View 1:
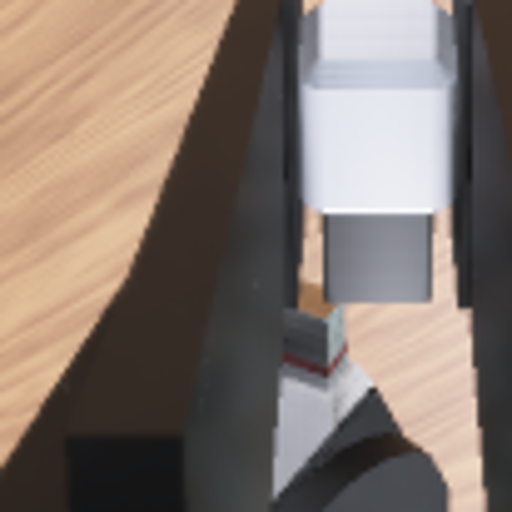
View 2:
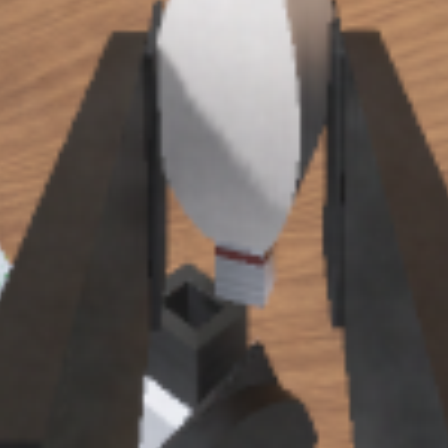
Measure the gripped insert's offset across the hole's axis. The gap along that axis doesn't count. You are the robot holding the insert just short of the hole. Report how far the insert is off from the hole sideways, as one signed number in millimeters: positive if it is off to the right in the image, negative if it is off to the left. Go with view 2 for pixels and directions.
+5.0 mm
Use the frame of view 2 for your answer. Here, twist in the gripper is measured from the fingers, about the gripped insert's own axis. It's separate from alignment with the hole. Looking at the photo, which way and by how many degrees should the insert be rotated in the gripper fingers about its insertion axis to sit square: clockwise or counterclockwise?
counterclockwise, 18°
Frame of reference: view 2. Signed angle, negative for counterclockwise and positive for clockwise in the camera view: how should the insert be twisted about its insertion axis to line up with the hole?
26°
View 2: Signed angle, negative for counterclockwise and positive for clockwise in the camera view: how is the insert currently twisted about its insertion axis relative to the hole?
-26°
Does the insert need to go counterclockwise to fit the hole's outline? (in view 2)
No
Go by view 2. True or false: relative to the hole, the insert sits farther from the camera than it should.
False
